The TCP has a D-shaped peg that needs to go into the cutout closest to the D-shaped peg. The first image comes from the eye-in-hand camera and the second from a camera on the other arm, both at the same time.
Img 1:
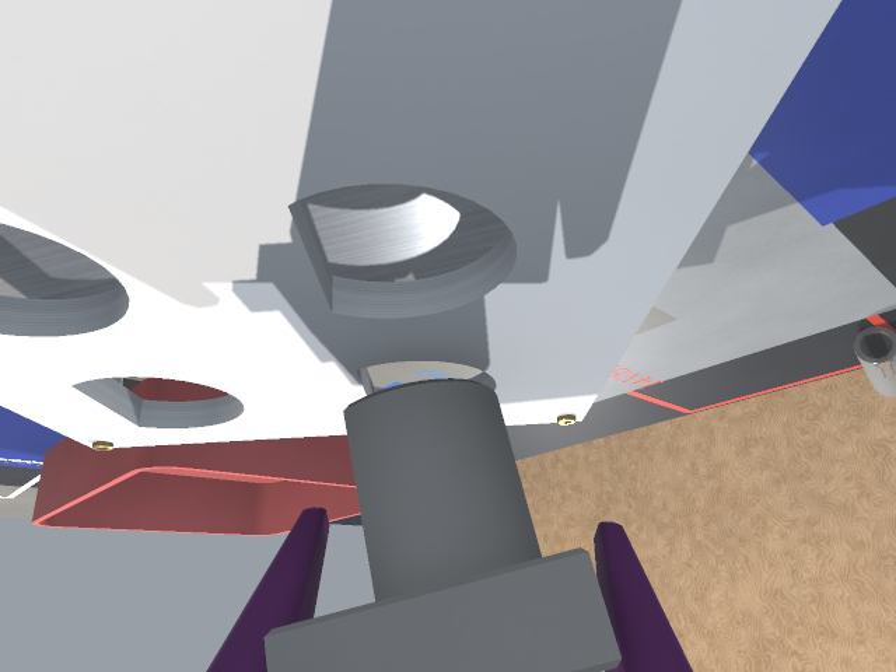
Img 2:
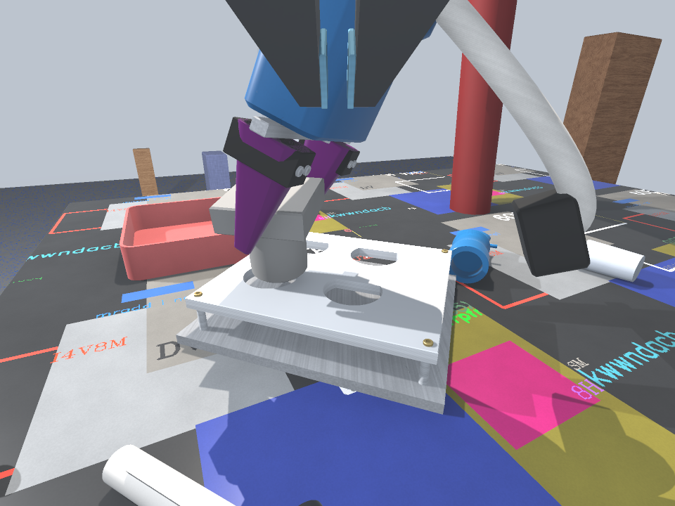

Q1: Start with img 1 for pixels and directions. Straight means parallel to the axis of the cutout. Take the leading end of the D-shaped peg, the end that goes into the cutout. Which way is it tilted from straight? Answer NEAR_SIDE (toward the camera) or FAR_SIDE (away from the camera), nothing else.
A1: FAR_SIDE
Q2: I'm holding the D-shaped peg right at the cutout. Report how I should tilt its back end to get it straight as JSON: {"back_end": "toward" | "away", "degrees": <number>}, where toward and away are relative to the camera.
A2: {"back_end": "away", "degrees": 3}
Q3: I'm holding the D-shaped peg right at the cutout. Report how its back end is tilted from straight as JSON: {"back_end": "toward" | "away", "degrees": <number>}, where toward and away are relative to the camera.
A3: {"back_end": "toward", "degrees": 3}
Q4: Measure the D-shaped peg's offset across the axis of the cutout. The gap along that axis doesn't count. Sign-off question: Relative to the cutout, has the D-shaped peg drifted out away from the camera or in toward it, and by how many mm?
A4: In toward the camera, 7 mm
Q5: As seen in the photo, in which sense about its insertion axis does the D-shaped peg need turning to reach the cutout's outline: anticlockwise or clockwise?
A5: clockwise
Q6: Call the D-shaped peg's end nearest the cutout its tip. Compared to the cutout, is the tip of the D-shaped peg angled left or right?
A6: Left.
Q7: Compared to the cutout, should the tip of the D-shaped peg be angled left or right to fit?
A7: Right.
